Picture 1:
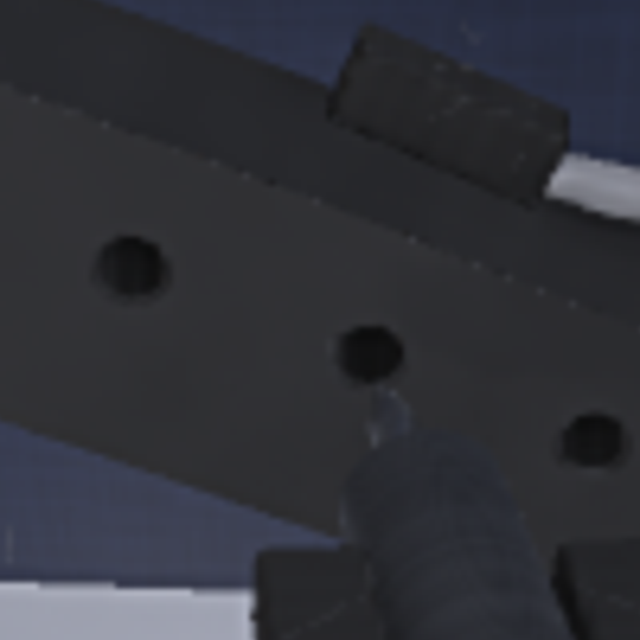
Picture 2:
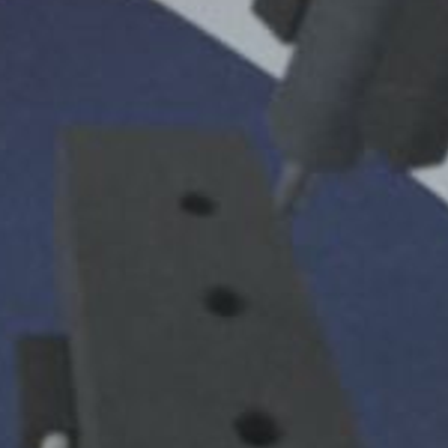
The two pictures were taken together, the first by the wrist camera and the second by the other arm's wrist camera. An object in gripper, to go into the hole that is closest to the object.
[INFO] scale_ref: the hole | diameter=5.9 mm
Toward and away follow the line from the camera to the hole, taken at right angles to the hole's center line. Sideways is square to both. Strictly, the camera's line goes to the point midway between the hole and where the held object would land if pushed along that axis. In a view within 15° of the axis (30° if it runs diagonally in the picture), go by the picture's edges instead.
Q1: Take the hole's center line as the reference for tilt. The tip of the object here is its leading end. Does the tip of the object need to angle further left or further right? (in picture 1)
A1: Further right

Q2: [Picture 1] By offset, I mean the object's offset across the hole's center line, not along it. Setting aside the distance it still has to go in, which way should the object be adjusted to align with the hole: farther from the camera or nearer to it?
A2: Farther

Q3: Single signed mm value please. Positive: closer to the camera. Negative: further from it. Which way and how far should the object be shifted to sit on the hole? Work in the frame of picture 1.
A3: -5
